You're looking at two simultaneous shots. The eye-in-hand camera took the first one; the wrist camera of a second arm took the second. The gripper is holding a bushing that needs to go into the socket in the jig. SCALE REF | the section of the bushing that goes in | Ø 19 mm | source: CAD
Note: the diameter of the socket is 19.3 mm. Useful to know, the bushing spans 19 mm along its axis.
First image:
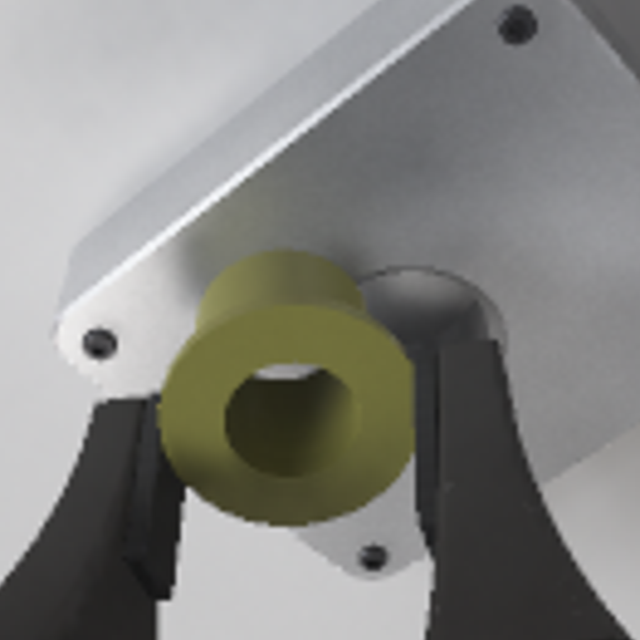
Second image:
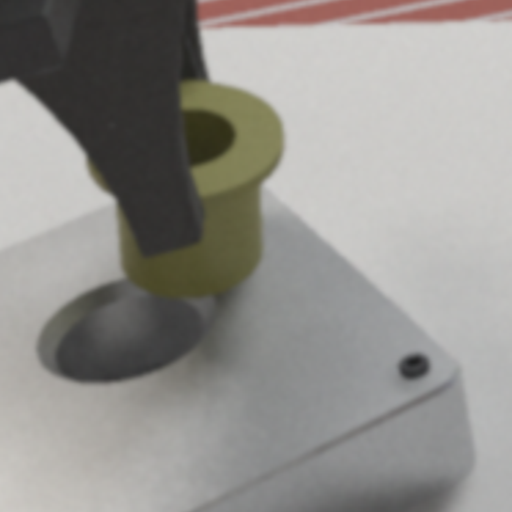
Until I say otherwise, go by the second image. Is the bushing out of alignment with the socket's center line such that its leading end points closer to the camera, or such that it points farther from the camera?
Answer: Farther
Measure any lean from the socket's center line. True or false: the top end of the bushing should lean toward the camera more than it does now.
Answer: False
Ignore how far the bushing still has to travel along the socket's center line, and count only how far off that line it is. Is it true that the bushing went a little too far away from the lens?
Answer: Yes
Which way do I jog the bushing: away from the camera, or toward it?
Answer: toward
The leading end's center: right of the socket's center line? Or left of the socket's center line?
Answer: Right
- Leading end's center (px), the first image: [282, 327]
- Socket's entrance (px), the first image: [406, 350]
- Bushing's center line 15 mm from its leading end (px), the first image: [289, 400]
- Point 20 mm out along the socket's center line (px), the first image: [420, 475]
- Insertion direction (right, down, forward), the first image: [-0.04, -0.45, 0.89]
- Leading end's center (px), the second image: [191, 252]
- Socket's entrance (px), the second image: [126, 327]
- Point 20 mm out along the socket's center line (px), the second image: [95, 196]
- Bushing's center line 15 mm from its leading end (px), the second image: [186, 161]
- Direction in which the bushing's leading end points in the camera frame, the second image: [-0.03, 0.88, 0.47]
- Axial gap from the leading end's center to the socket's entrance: 1.8 mm
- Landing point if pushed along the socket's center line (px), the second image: [194, 263]
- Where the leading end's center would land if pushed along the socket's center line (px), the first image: [282, 317]
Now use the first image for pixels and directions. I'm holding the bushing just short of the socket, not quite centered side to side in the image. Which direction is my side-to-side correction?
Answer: Rightward.
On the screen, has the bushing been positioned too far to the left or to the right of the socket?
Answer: It has been positioned too far to the left.
